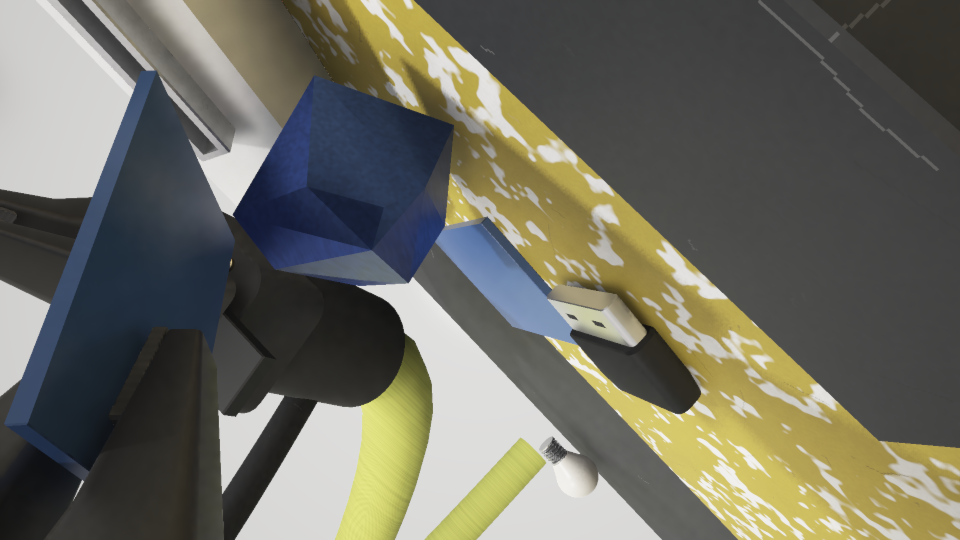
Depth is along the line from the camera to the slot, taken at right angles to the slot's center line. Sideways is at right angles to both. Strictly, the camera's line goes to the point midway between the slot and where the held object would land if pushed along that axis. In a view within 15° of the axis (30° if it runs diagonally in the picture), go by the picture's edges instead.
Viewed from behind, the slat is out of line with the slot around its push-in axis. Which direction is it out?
Clockwise

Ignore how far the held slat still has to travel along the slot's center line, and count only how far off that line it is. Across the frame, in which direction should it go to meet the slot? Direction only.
left

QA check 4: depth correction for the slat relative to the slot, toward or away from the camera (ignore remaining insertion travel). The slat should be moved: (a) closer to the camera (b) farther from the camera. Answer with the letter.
a

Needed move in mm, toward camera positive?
11.0 mm
